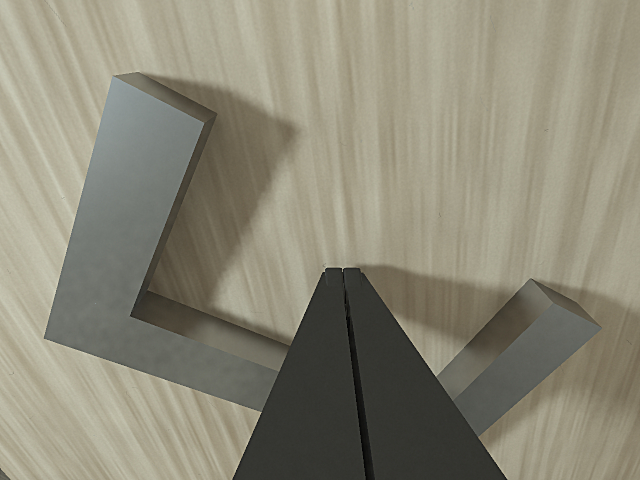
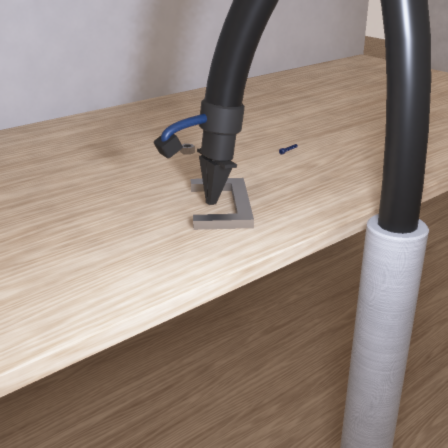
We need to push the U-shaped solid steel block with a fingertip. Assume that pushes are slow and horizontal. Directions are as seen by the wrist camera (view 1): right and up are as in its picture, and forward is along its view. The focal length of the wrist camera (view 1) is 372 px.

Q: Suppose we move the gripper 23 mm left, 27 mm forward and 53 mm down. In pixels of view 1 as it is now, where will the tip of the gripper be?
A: [283, 401]

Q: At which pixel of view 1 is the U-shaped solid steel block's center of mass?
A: [306, 344]

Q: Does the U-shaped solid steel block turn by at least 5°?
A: No

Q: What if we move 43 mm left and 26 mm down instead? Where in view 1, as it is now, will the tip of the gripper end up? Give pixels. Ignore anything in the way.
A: [218, 359]
